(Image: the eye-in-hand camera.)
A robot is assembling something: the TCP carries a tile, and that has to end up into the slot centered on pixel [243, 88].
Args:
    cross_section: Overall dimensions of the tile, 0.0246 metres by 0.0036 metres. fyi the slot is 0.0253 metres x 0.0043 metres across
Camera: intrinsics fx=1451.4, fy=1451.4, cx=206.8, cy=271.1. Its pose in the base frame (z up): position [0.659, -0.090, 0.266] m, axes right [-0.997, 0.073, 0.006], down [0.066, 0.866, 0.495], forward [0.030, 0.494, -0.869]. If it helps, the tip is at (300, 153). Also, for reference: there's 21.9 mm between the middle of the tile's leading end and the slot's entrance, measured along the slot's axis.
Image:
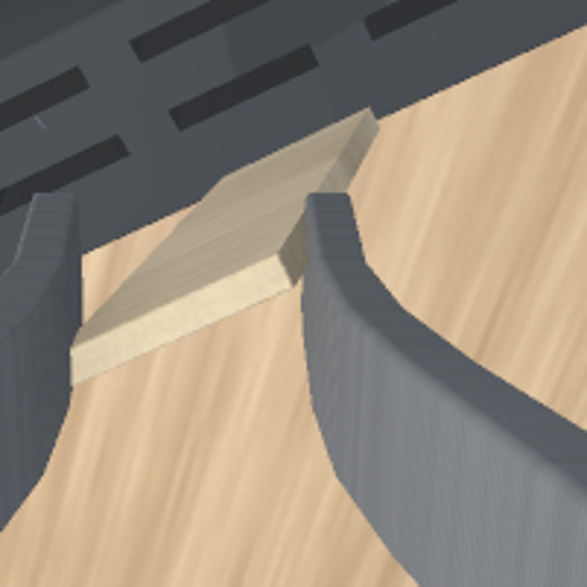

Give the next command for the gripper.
Swing the tile's back end 10° to the right and 15° further from the camera, pivoting on its tip. Roll it 2° clockwise, as seen from its back end. Move the tile 7.7 mm to the left and 2.3 mm nearer to the camera. Then slide it straight in.
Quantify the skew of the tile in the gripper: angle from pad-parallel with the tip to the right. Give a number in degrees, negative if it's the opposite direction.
+12
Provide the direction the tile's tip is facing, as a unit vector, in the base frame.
[-0.19, 0.25, -0.95]
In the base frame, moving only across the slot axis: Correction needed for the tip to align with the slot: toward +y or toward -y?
-y
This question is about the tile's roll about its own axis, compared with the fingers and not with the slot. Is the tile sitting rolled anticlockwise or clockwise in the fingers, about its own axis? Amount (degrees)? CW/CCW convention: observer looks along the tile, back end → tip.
28° anticlockwise
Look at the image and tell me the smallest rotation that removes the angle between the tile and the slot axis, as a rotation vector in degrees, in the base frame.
[-14, -11, 0]
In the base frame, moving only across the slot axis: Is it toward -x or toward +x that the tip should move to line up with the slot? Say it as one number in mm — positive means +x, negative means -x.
+7.8
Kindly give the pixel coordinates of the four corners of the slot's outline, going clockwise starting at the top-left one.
(167, 110), (308, 43), (320, 65), (179, 131)
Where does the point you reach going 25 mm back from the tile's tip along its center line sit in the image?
(272, 189)
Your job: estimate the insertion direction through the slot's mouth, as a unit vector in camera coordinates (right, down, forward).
[-0.01, -0.49, 0.87]
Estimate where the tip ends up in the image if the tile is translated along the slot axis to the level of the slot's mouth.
(292, 95)
